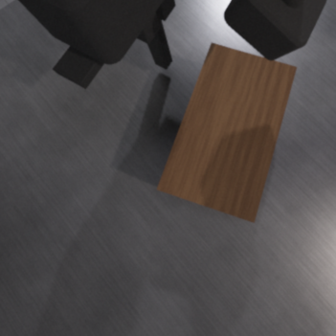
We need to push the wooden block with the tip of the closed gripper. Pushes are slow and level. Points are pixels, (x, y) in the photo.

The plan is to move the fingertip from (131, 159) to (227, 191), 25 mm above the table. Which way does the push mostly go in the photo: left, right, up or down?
right

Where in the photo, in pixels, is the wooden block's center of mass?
(228, 134)

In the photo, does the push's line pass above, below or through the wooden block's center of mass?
Below it

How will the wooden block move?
It slides, and turns counterclockwise by about 35° (seen from above).
